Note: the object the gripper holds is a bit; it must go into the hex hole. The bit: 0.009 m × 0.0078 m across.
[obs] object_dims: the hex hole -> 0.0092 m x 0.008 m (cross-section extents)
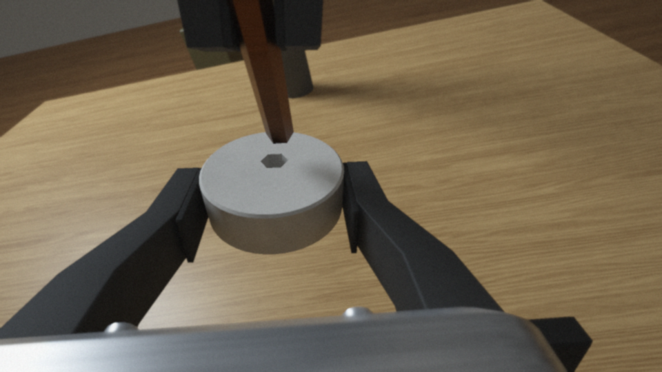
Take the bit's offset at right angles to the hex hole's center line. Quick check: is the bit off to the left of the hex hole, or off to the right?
It's off to the right.

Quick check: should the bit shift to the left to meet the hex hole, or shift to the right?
It should shift to the left.

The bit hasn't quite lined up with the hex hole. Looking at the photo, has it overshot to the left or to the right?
It has overshot to the right.

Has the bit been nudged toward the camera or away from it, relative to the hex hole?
Away from it

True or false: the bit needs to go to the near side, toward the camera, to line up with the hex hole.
True

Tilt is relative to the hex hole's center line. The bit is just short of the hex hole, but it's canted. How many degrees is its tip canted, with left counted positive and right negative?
-5°

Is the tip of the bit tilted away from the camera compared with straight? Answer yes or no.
yes

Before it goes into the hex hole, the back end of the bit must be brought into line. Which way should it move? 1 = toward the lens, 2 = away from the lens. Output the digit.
2

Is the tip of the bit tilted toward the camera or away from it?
away
